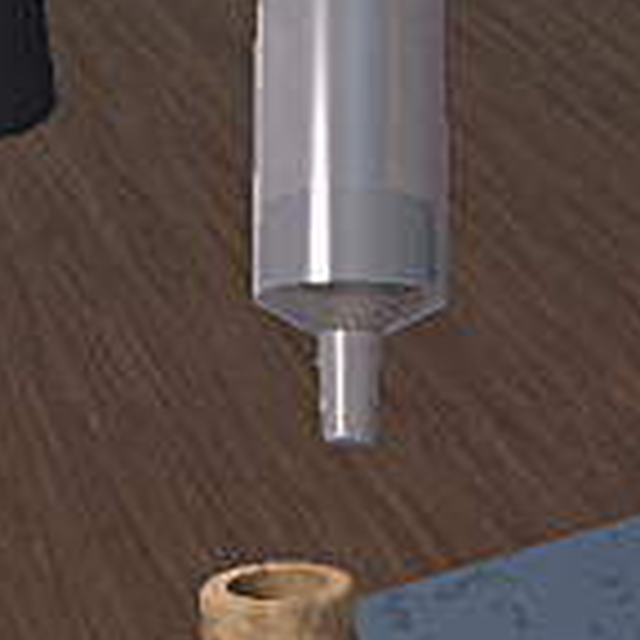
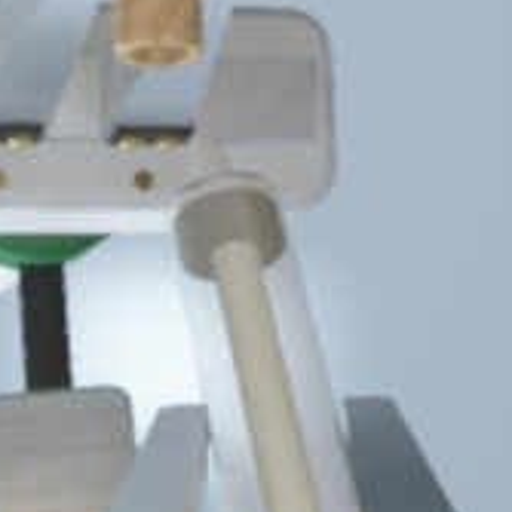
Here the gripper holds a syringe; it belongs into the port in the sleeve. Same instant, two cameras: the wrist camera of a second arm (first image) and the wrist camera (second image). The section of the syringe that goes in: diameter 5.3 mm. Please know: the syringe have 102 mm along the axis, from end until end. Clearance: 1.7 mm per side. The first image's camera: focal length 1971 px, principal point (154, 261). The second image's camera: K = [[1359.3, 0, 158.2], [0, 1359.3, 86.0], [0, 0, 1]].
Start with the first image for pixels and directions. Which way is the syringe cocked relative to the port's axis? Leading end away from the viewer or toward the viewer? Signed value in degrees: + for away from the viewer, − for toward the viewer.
-20.5
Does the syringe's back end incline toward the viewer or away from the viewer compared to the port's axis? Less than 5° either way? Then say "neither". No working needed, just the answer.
Away
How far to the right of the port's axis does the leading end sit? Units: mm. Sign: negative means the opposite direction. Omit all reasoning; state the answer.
7
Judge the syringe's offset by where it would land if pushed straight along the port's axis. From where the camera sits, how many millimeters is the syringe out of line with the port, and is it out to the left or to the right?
7 mm, to the right
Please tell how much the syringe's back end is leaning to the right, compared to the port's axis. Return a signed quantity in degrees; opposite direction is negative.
4.3
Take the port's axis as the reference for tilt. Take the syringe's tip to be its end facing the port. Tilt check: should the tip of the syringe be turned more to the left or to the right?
right
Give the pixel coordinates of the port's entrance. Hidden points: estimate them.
(277, 583)
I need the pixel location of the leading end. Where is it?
(348, 441)
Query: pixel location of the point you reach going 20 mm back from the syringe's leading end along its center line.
(349, 208)
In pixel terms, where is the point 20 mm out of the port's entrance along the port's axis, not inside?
(261, 351)
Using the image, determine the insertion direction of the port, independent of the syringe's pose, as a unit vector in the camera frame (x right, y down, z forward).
[0.07, 0.99, 0.13]
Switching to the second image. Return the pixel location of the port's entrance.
(159, 55)
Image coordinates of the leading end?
(206, 136)
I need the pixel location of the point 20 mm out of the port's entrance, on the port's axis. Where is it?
(163, 187)
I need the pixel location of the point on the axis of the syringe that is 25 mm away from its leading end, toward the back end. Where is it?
(241, 286)
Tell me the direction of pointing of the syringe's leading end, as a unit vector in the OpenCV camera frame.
[-0.17, -0.78, 0.60]
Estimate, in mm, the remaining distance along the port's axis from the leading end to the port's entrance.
12 mm
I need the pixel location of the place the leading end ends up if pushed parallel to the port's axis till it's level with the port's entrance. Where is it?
(203, 57)
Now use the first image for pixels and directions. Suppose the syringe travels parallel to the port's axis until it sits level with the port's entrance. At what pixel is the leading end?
(357, 581)
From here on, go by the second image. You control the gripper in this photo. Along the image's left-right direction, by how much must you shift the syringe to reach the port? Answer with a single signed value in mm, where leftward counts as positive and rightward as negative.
+6 mm
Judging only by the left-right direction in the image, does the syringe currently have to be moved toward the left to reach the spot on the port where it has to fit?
Yes
